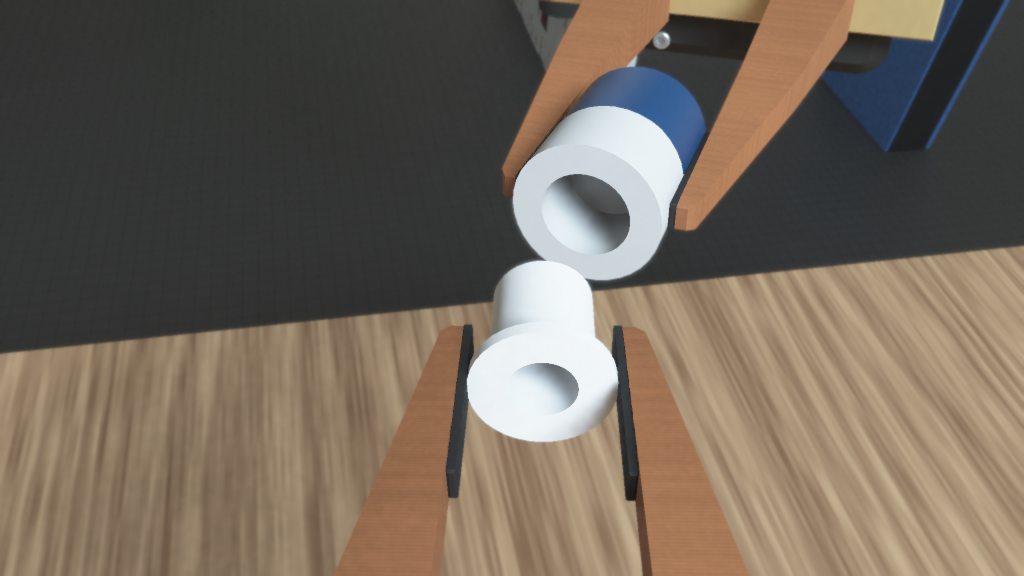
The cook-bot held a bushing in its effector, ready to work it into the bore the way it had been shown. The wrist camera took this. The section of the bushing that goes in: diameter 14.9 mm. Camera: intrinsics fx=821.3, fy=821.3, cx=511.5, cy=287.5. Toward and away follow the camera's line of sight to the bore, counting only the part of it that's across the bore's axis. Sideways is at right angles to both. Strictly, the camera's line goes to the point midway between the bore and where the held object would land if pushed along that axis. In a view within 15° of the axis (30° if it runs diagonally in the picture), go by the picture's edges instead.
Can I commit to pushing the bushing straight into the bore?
No. Swing the bushing's back end 19° left and 10° farther from the camera, pivoting on its leading end. Move the bushing 2 mm left and 3 mm closer to the camera. Then guide it straight in.

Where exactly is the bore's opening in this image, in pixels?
[585, 215]

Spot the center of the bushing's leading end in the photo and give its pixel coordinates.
[542, 301]

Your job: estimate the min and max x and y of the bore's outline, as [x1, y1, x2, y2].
[542, 174, 630, 254]

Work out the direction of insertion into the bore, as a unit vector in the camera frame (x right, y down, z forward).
[0.39, -0.57, 0.72]

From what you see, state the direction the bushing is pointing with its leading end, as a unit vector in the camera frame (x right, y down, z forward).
[0.03, -0.60, 0.80]

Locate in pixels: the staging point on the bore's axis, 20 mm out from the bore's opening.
[541, 283]

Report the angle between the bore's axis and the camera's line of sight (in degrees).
37°

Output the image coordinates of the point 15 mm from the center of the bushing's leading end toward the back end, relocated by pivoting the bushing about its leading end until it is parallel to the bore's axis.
[503, 364]

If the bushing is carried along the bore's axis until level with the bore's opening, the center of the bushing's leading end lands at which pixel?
[585, 231]

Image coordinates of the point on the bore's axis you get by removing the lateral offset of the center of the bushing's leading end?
[541, 284]

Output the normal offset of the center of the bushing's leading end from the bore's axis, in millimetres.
3 mm
